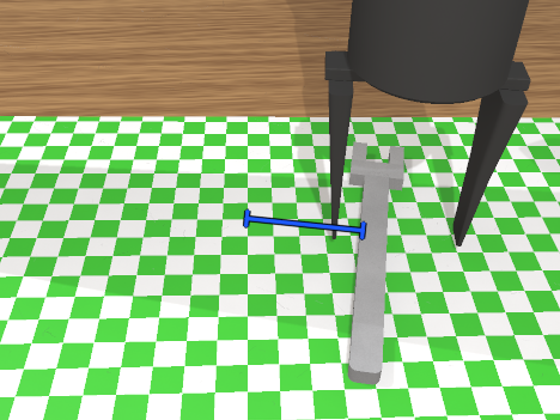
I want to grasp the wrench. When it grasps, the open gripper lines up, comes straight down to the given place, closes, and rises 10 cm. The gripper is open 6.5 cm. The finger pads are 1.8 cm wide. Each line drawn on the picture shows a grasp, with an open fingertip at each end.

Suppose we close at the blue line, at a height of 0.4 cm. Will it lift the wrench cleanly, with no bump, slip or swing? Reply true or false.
false
